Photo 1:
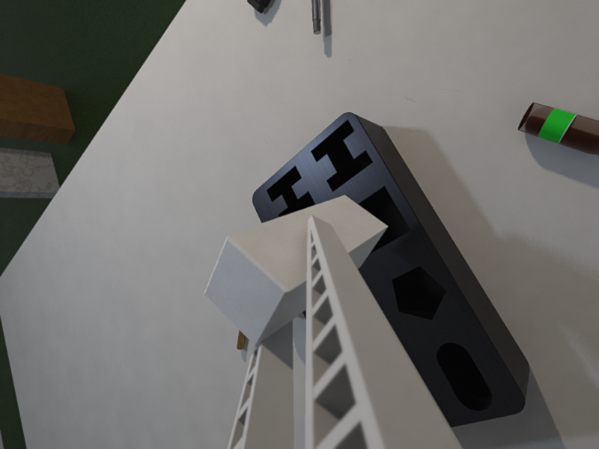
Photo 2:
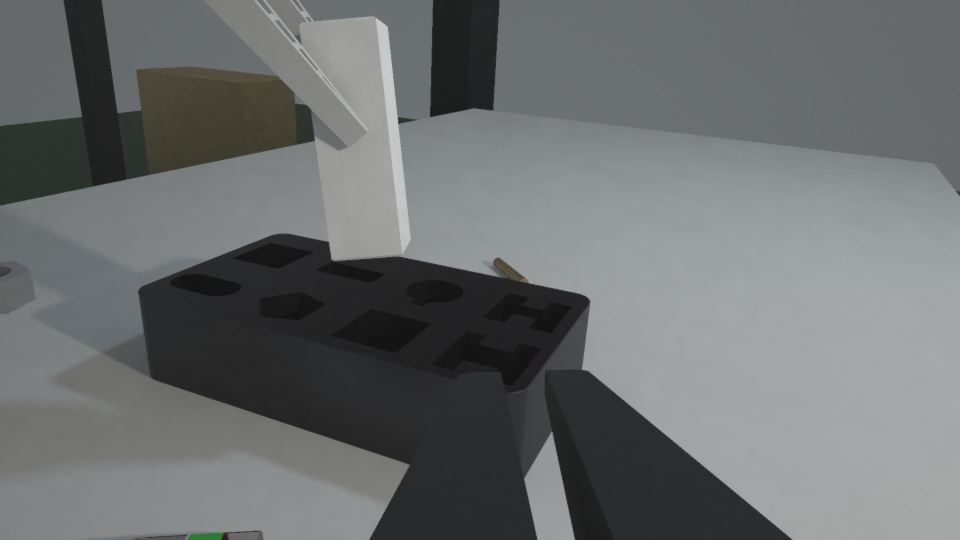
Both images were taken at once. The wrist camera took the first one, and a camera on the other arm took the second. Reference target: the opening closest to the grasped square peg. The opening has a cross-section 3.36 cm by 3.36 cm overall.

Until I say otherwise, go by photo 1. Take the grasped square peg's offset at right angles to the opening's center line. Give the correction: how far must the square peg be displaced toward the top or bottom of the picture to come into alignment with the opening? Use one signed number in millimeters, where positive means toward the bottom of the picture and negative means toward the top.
-4.4 mm

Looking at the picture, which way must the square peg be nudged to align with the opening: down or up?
Up

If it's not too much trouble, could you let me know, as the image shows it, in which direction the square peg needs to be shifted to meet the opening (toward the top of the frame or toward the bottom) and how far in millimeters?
Toward the top of the frame, 4.4 mm

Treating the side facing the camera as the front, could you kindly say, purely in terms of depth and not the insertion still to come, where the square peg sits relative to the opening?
In front of it

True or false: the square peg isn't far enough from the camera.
True

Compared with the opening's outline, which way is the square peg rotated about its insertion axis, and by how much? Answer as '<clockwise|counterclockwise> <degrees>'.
counterclockwise 23

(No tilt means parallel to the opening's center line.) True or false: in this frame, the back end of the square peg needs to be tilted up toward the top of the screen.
True
